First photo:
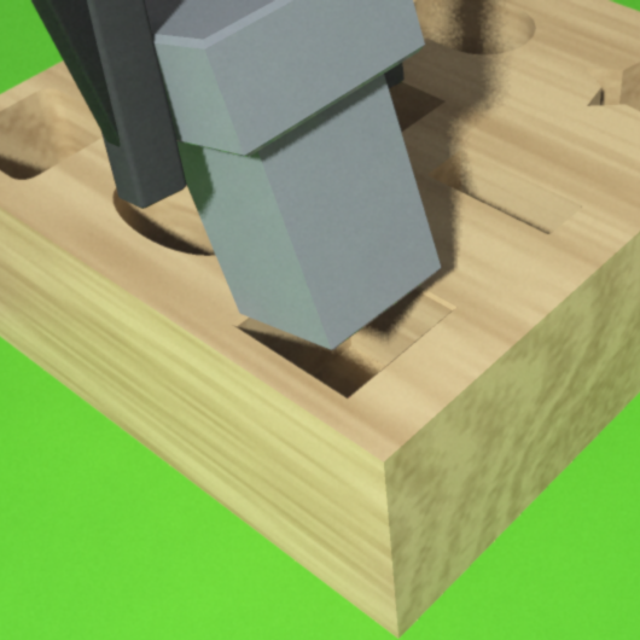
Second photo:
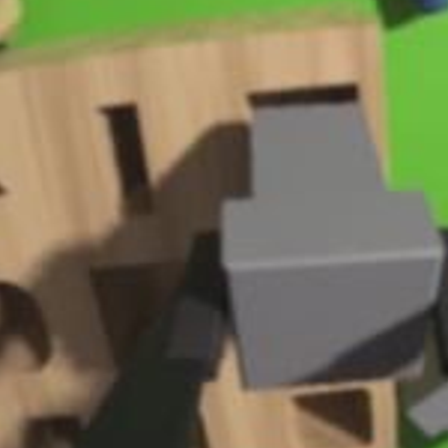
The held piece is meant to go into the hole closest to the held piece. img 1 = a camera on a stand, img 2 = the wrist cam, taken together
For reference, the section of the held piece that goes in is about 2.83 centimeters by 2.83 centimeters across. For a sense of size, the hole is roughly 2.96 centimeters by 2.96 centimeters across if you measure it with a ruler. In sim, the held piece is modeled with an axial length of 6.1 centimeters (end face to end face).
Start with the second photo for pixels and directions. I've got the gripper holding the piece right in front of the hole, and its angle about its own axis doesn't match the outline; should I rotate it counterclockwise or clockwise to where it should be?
Rotate it 3° counterclockwise.
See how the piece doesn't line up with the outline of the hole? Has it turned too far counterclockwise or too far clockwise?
clockwise
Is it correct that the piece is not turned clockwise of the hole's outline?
No
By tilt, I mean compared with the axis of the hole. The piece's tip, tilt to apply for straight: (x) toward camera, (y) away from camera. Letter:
y
